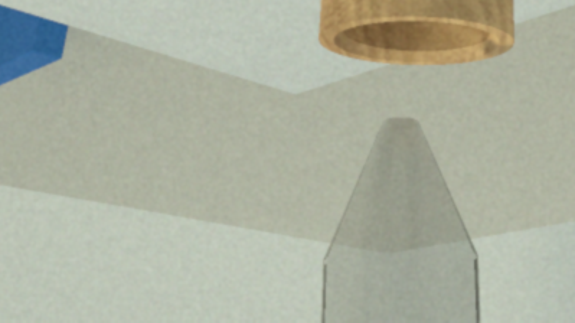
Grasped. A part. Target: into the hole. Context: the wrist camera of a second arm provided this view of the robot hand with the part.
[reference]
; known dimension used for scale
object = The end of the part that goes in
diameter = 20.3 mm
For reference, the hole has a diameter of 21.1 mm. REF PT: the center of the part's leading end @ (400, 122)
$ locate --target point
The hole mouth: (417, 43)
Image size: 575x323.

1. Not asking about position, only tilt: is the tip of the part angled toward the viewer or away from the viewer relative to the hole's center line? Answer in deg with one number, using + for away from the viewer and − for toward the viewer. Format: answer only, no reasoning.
6

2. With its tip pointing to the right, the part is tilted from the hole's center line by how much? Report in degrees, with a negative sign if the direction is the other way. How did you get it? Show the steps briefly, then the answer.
Tip at (400, 122)
20 mm back along its center line: (401, 273)
If it were straight, that would be at (395, 275)
The difference has a component of 5.6 px to the right
At about 7.65 px/mm, that's 5.6 / 7.65 = 0.7 mm
Its rear end leans asin(0.7 / 20) = 2° that way, so its tip points to the left
Answer: -2
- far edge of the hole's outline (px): (416, 60)
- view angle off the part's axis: 74°
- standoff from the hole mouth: 11.4 mm
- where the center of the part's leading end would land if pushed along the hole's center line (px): (403, 42)
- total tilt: 7°
